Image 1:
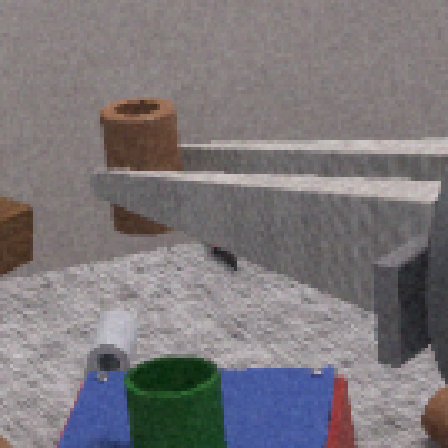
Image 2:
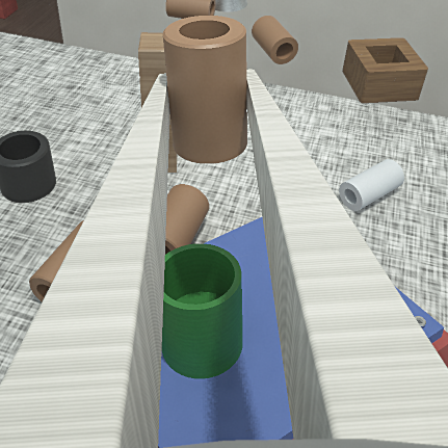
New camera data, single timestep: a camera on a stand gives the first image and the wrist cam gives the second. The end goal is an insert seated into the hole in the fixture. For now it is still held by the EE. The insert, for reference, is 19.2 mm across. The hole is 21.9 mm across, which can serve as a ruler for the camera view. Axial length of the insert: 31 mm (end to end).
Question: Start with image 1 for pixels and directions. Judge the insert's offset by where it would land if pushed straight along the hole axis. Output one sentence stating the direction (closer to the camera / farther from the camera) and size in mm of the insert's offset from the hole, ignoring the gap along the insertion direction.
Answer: The insert is 8.6 mm farther from the camera.
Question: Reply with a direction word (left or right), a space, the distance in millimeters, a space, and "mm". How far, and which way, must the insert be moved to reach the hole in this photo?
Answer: right 1.1 mm
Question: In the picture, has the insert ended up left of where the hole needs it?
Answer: Yes
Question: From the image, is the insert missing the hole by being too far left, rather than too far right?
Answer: Yes
